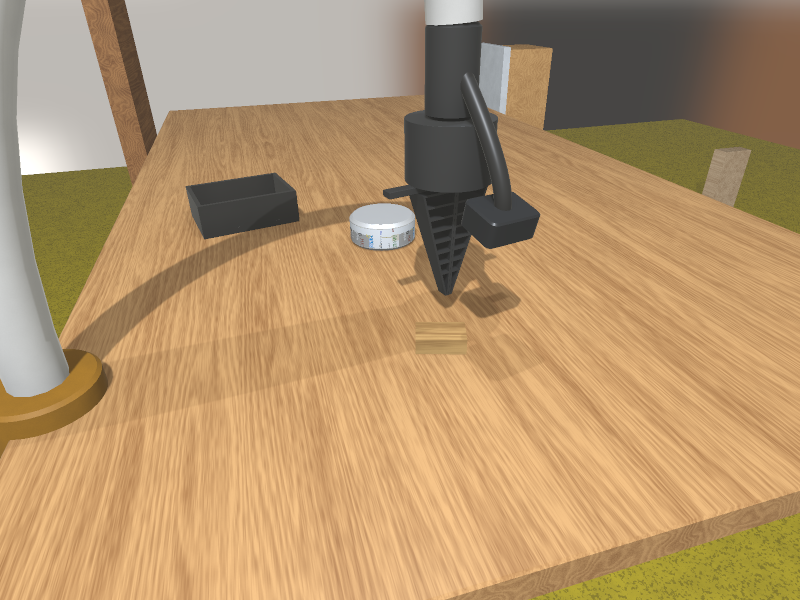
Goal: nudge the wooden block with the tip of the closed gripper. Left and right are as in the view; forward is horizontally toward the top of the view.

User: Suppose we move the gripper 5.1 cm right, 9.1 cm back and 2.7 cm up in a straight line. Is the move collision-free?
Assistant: Yes
